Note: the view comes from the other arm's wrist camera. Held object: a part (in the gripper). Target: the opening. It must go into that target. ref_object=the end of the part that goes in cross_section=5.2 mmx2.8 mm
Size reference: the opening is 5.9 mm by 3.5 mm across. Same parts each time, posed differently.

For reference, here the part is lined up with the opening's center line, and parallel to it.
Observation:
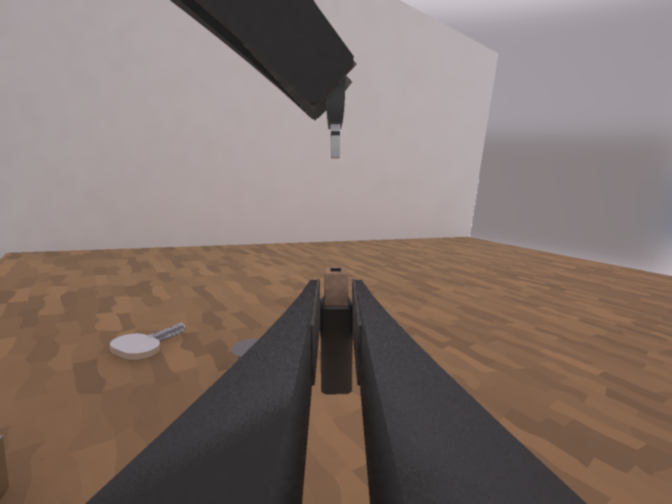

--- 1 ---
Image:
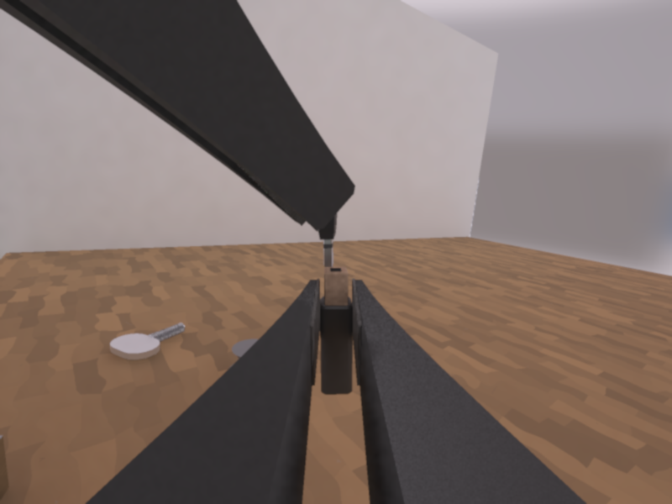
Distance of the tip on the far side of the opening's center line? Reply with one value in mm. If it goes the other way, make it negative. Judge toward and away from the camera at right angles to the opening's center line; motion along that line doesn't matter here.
0.2
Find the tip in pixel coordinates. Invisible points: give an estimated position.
(328, 265)
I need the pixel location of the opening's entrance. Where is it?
(335, 269)
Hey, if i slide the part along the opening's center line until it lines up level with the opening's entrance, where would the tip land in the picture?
(328, 269)
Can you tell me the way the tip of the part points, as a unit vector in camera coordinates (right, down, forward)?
[0.02, 0.98, 0.21]

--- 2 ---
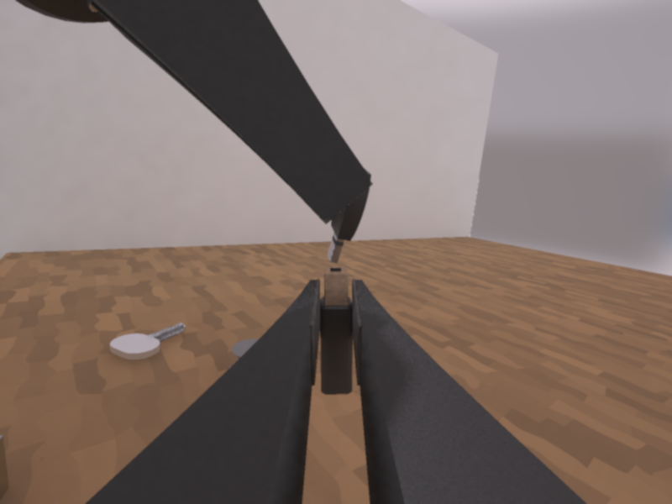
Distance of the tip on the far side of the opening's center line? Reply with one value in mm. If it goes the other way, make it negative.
0.6
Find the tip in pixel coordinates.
(332, 259)
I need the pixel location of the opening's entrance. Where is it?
(335, 269)
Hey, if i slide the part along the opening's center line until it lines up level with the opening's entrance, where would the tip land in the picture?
(332, 269)
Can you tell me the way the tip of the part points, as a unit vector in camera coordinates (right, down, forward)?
[-0.27, 0.88, 0.39]

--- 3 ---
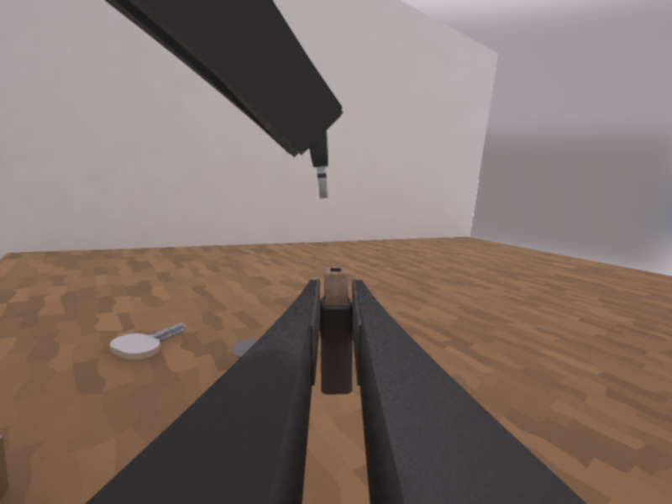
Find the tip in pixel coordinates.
(324, 197)
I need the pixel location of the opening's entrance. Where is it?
(335, 269)
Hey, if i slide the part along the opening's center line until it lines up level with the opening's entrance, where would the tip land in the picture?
(324, 269)
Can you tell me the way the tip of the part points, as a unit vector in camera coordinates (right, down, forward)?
[0.09, 0.97, 0.23]

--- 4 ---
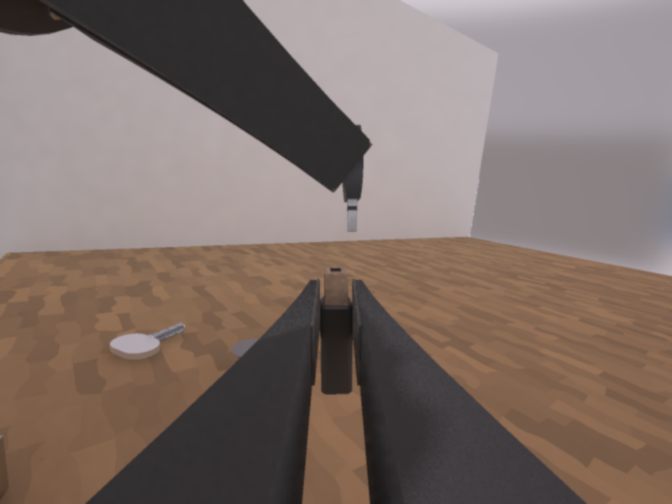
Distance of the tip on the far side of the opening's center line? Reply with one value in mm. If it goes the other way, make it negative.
-5.0
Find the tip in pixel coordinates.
(352, 231)
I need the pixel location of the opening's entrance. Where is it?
(335, 269)
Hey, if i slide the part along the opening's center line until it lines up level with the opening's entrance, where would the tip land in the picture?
(351, 273)
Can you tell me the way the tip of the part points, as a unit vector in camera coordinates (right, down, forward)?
[0.00, 1.00, 0.04]

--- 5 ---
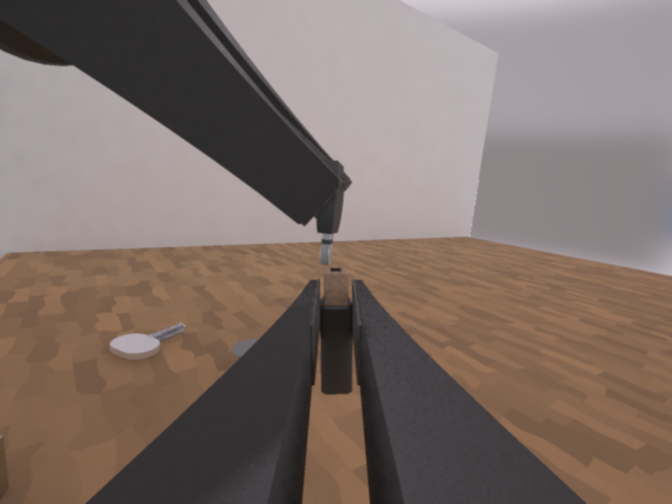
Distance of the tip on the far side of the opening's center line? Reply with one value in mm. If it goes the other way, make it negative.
-5.7
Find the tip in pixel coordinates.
(325, 263)
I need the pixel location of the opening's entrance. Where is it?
(335, 269)
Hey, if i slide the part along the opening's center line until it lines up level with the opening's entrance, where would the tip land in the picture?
(325, 273)
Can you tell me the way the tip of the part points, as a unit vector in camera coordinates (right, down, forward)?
[-0.09, 0.99, 0.11]

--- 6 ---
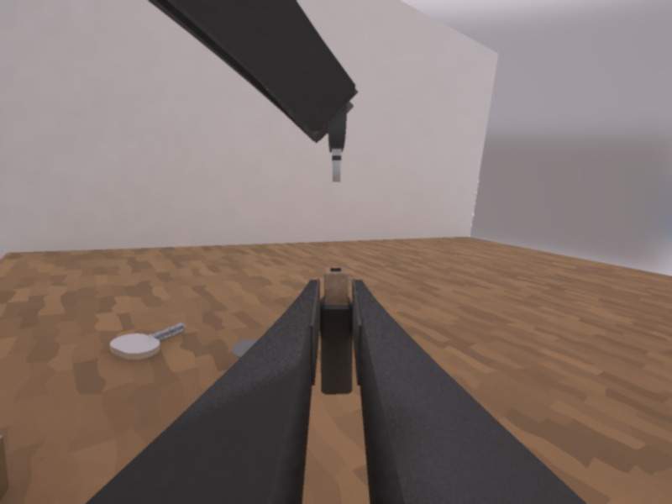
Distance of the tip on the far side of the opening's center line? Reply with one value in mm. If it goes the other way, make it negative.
0.0
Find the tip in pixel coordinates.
(336, 181)
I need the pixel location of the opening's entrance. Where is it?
(335, 269)
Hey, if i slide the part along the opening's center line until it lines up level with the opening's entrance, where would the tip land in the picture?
(336, 269)
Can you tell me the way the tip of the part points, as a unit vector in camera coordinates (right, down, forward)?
[0.00, 0.99, 0.15]

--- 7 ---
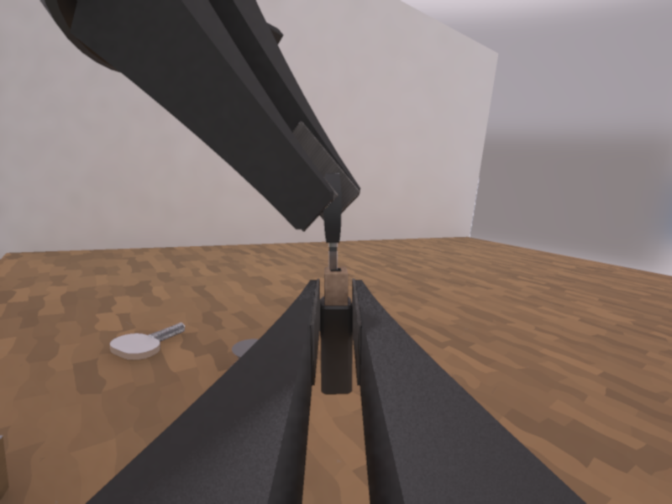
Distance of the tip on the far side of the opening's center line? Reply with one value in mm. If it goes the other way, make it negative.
1.5
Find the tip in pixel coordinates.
(333, 267)
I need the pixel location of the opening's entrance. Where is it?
(335, 269)
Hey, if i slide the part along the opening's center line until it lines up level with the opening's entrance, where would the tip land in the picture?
(333, 268)
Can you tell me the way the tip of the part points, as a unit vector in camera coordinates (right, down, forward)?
[0.00, 0.97, 0.23]
